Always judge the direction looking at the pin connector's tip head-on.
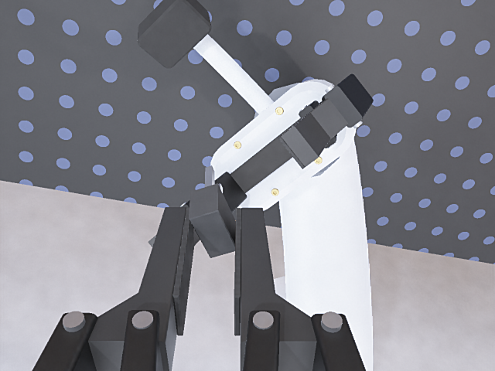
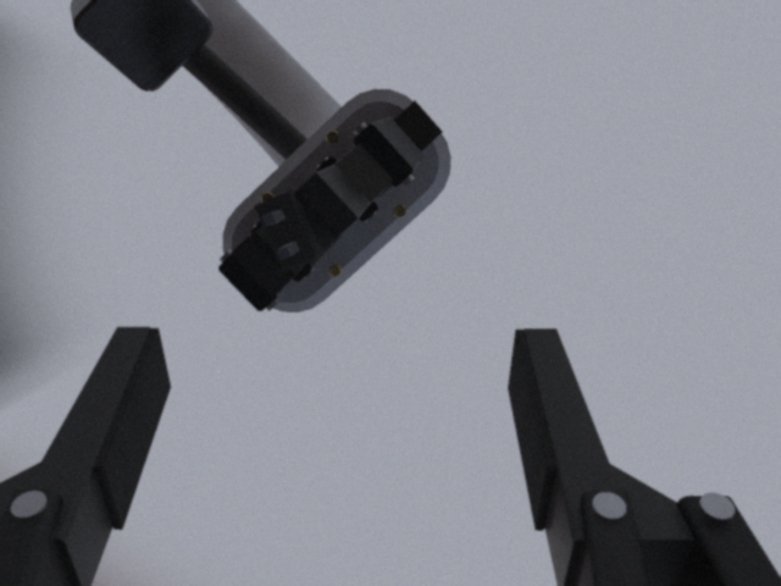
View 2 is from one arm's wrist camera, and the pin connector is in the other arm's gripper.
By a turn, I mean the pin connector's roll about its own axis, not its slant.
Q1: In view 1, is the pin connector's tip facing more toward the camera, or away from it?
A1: Away
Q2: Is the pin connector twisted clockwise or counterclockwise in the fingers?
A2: Clockwise
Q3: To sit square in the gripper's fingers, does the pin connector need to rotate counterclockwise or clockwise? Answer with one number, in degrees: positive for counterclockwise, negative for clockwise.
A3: +19.4
